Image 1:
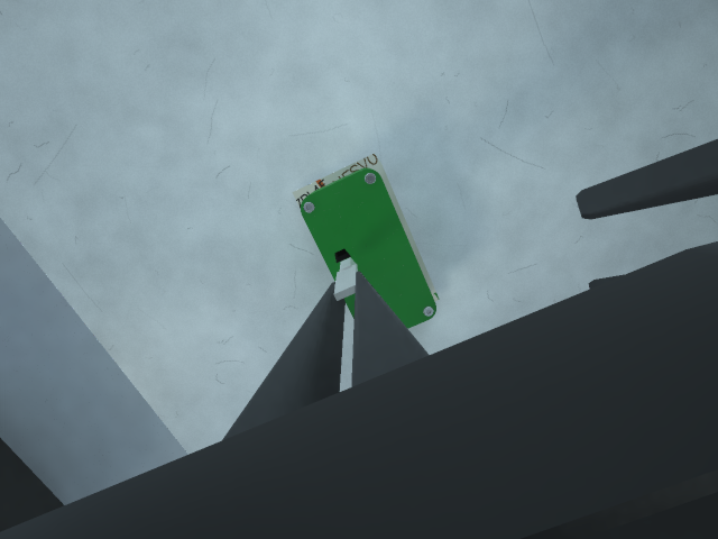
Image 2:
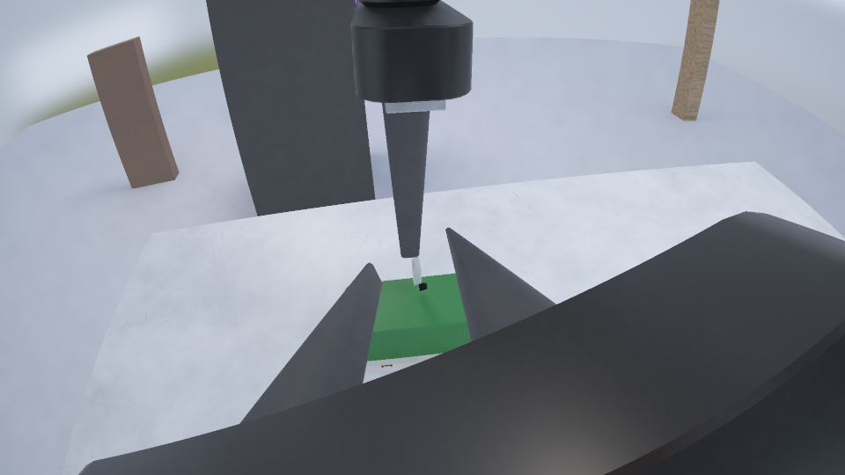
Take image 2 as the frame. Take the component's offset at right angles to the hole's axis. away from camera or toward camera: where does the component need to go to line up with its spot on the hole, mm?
away from camera, 2 mm

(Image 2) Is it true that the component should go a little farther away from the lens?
Yes

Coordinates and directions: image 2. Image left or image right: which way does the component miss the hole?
Image left

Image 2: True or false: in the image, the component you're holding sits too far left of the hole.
True

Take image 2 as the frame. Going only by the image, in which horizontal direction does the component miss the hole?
Leftward
